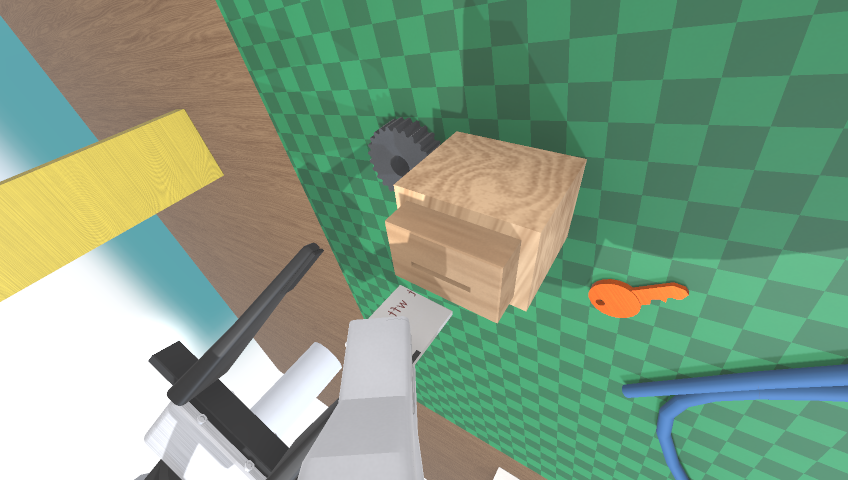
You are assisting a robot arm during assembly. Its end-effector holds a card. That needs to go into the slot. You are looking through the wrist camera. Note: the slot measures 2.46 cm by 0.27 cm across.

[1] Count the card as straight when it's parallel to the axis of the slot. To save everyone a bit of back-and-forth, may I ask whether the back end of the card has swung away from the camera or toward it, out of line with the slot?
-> Toward
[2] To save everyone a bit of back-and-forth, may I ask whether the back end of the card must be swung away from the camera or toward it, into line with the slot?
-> Away
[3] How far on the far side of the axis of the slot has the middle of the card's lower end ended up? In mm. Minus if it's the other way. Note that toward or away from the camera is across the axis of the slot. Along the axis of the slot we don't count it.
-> +14.9
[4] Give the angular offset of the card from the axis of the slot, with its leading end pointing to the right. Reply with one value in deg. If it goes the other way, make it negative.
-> +1
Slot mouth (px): (439, 276)
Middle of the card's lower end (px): (425, 298)
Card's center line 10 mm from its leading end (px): (410, 316)
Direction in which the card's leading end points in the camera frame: [0.58, -0.55, 0.60]
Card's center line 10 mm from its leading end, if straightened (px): (410, 317)
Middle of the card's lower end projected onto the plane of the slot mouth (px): (428, 294)
